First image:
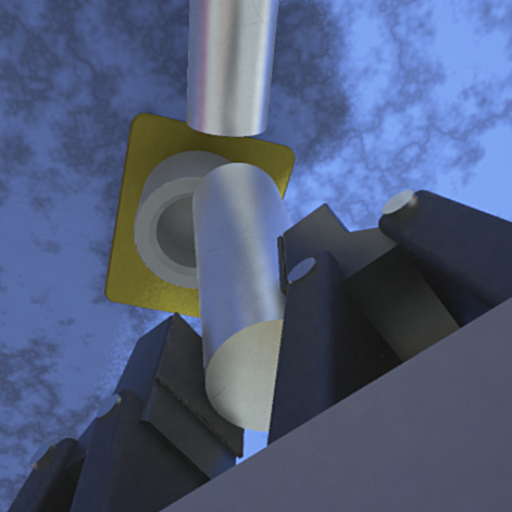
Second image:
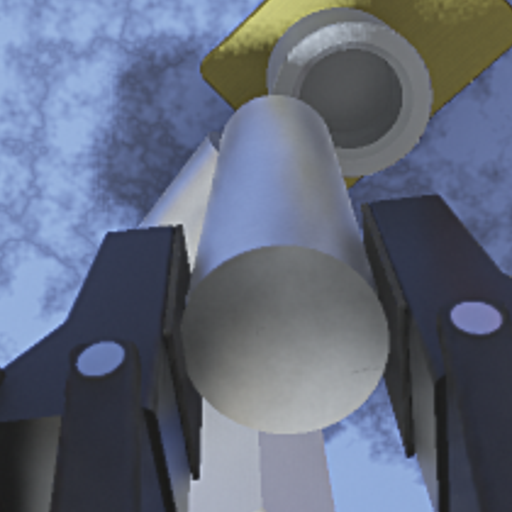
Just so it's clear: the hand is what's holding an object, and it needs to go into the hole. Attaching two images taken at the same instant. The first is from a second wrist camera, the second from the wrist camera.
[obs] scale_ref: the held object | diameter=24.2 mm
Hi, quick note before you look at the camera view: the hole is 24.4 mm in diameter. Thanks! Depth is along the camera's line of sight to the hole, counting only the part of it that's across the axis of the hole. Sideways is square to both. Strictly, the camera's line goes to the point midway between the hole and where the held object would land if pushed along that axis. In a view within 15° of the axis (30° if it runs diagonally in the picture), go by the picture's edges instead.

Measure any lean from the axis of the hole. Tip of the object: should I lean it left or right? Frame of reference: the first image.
Right.

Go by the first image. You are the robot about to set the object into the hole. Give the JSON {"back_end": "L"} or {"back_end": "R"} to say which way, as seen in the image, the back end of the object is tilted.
{"back_end": "R"}

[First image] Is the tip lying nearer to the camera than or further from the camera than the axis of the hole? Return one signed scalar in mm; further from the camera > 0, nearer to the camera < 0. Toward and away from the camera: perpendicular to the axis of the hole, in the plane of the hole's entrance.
-15.7

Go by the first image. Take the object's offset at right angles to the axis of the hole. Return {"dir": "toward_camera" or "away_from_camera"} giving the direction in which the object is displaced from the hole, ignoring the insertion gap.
{"dir": "toward_camera"}

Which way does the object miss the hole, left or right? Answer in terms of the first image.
right

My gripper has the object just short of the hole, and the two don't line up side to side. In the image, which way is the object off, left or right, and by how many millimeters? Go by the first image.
Right, 11.9 mm
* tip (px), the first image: (236, 205)
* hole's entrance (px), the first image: (195, 236)
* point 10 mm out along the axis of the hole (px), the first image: (195, 251)
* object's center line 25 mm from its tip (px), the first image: (246, 247)
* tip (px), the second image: (276, 149)
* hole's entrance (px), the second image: (352, 101)
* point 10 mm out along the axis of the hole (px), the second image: (359, 113)
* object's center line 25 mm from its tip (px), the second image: (277, 190)
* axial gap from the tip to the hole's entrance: 13.5 mm
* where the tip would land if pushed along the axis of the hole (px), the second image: (272, 130)
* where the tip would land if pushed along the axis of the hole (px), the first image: (234, 187)
